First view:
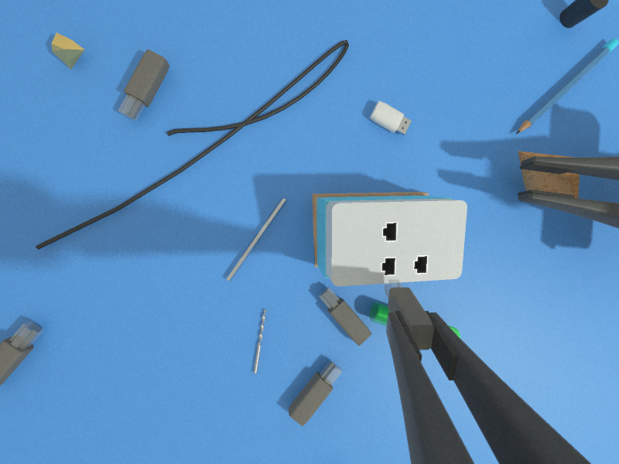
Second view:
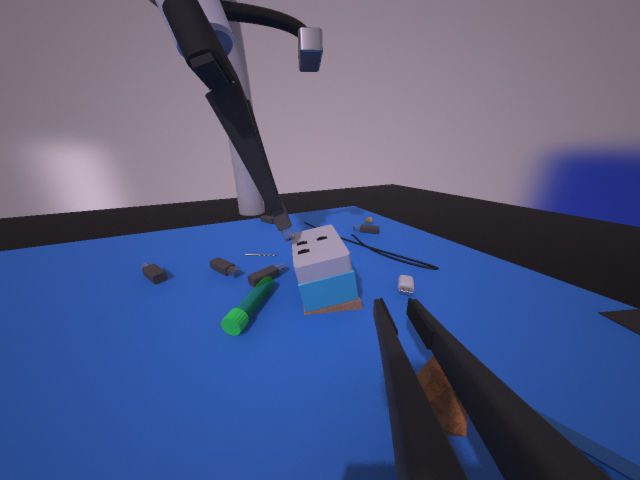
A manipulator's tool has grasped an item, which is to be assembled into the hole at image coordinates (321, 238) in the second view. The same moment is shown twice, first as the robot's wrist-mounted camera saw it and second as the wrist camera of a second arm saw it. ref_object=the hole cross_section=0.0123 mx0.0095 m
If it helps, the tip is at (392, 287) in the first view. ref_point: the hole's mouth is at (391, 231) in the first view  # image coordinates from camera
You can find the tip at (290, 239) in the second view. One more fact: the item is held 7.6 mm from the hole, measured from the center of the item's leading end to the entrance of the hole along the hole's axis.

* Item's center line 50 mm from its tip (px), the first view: (418, 333)
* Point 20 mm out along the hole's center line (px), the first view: (404, 237)
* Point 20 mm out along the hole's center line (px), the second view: (318, 223)
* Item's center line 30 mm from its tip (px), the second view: (280, 216)
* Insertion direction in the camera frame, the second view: [0.19, 0.90, 0.40]
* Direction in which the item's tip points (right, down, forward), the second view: [0.35, 0.90, 0.26]
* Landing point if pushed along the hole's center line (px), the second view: (292, 245)
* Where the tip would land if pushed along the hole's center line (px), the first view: (388, 283)
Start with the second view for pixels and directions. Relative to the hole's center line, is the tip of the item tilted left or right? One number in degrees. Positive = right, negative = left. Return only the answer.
8.0
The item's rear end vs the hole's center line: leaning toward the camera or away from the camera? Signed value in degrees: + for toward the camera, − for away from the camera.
-8.6
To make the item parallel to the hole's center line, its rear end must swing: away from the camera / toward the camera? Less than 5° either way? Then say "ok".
Toward
